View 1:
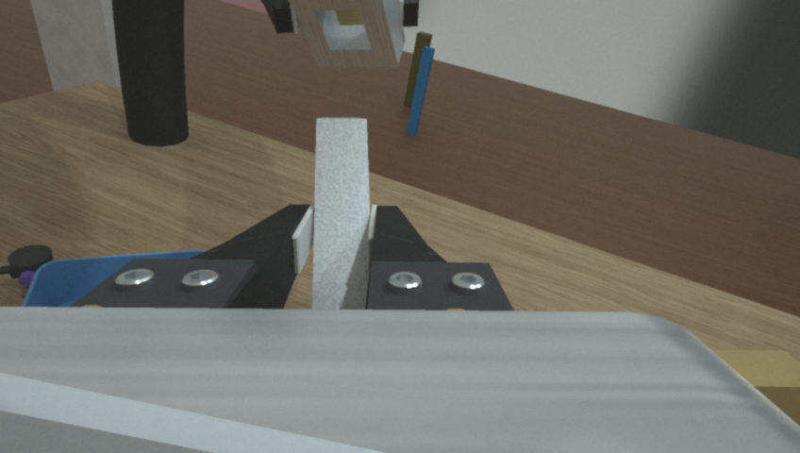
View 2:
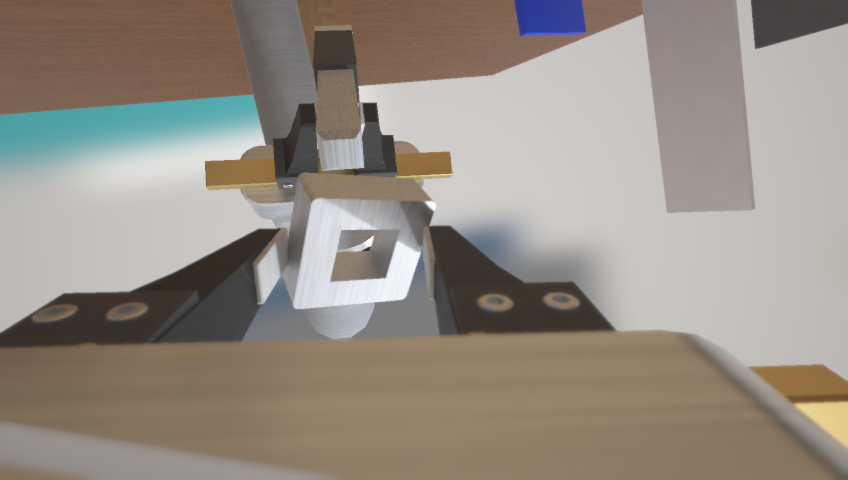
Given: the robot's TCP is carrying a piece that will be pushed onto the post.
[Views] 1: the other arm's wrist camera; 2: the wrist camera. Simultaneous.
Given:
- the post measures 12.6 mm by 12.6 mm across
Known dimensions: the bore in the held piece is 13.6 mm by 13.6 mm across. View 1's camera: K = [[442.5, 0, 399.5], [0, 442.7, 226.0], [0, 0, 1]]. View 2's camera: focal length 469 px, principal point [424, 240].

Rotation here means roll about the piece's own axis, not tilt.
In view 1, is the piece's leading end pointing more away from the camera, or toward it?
Toward
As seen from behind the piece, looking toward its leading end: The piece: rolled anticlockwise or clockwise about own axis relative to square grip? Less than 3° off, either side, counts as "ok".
Clockwise
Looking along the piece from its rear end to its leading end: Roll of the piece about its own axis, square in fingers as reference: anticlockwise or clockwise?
Clockwise
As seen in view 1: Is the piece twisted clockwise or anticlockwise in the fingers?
Anticlockwise
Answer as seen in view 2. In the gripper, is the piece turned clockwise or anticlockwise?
Clockwise
